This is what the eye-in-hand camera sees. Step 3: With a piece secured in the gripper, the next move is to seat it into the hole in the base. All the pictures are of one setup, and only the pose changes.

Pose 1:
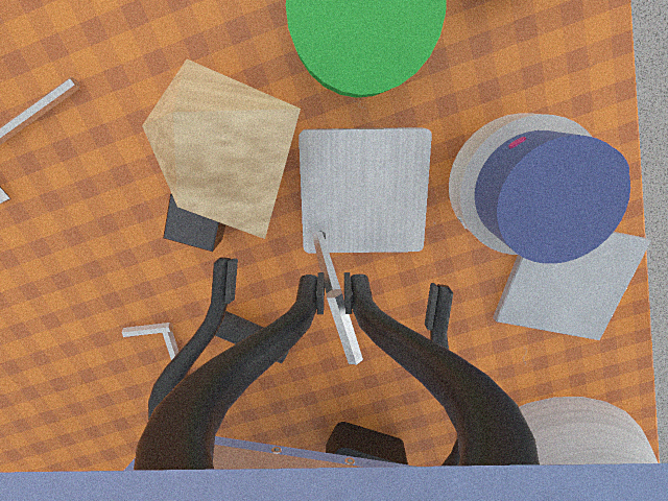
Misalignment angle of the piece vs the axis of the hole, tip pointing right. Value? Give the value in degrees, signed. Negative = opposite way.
-7
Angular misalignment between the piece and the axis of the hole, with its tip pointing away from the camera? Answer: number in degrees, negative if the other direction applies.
1
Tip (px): (317, 236)
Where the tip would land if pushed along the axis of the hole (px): (318, 232)

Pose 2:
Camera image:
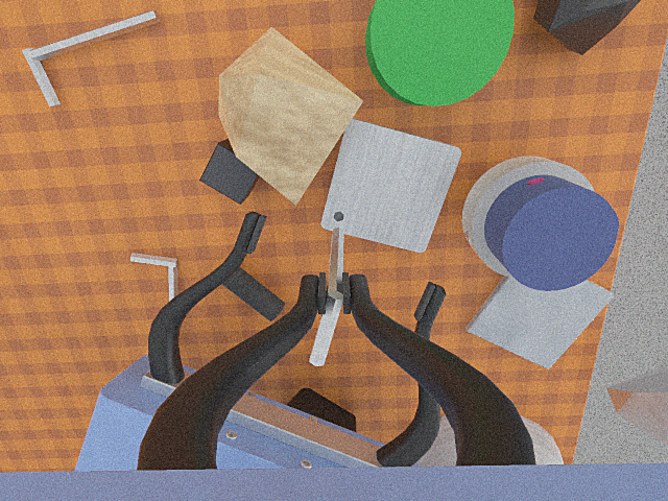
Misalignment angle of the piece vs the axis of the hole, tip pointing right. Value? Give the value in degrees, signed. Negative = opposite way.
0
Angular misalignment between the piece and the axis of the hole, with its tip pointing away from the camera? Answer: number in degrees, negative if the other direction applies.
0
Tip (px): (337, 232)
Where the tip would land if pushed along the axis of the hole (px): (338, 216)

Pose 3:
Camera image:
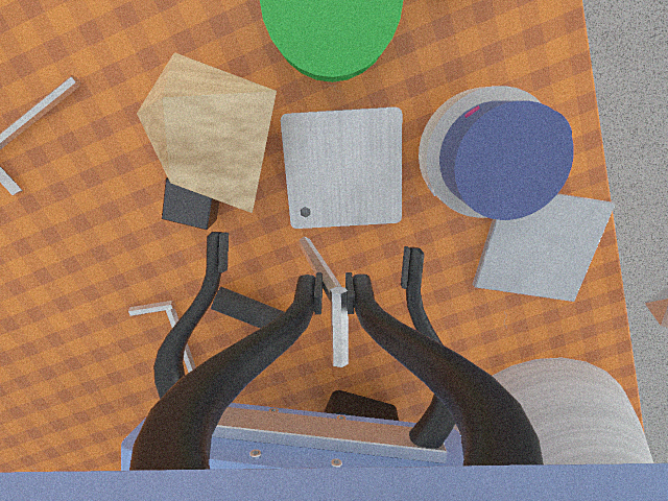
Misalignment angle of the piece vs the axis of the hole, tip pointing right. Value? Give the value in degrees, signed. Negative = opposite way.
-12
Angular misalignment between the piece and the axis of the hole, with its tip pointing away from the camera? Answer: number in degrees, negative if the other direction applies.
6
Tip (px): (304, 242)
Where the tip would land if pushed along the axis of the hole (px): (307, 225)
